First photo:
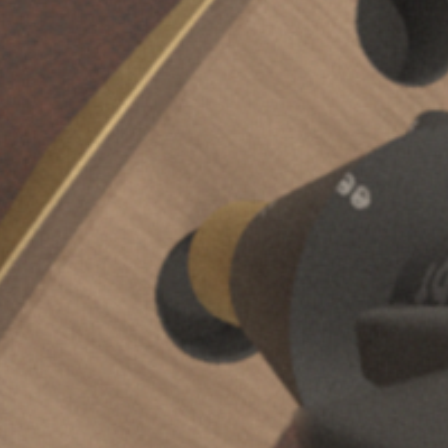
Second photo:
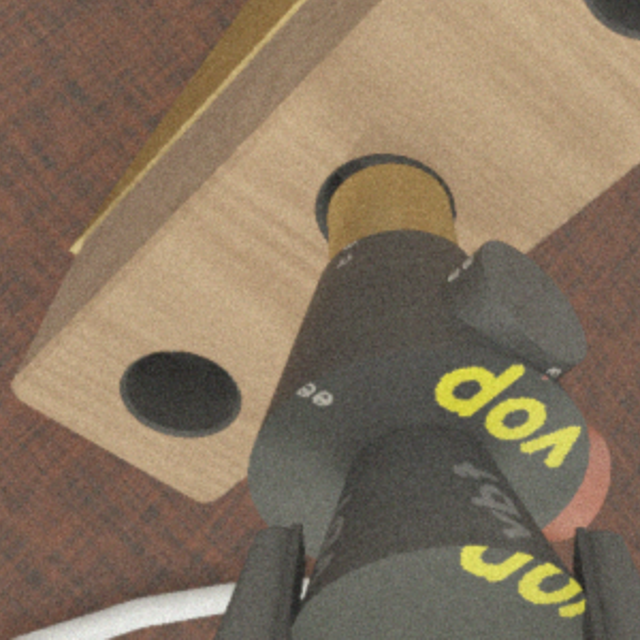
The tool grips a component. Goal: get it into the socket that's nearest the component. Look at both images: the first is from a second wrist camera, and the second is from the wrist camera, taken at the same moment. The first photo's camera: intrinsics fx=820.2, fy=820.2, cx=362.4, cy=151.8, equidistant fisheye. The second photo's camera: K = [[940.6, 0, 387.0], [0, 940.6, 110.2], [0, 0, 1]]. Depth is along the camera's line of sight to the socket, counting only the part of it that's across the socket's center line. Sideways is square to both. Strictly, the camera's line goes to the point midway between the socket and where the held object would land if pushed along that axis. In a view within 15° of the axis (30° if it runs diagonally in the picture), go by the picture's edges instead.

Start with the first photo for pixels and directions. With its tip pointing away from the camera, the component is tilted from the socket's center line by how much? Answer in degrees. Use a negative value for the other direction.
-7
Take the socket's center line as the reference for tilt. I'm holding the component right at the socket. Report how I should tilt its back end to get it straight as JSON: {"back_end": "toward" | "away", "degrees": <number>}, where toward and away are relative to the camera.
{"back_end": "toward", "degrees": 7}
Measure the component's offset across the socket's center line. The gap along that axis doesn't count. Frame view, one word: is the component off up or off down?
up
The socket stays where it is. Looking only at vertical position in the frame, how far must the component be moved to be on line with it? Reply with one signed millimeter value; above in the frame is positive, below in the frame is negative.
-6.4 mm
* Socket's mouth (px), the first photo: (224, 294)
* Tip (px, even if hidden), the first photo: (242, 261)
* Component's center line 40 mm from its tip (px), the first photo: (385, 295)
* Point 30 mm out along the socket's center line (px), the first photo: (292, 321)
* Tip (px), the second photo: (388, 211)
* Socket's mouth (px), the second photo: (385, 213)
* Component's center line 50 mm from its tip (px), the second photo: (418, 456)
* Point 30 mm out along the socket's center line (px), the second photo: (377, 328)
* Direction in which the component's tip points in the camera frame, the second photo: [-0.07, -0.53, 0.85]
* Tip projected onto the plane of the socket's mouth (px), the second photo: (390, 183)
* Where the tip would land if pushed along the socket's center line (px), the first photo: (226, 256)
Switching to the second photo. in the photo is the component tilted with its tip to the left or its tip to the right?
left
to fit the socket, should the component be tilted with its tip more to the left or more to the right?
right
